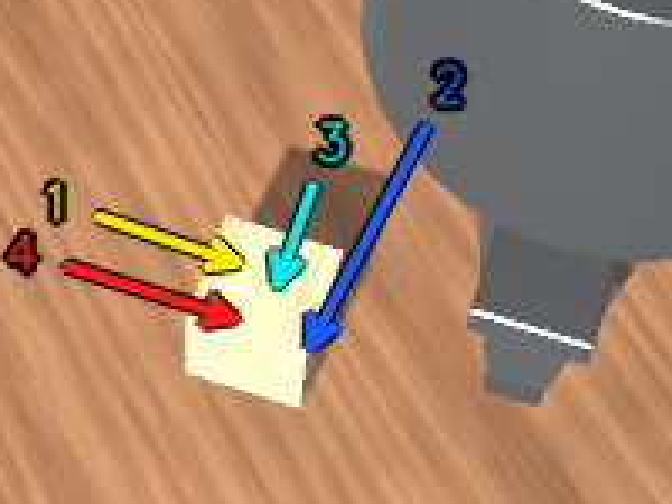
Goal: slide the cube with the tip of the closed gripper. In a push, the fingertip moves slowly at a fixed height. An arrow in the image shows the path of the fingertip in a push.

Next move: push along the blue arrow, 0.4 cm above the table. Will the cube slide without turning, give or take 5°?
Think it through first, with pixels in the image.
The push goes from (425, 127) to (310, 345).
In the image, it goes mostly down.
The center of mass is at (263, 312). Projected to the push's height, it's at (262, 329).
The push's line passes right of the center of mass.
Pushing down, right of the center of mass, turns it clockwise.
Answer: No.
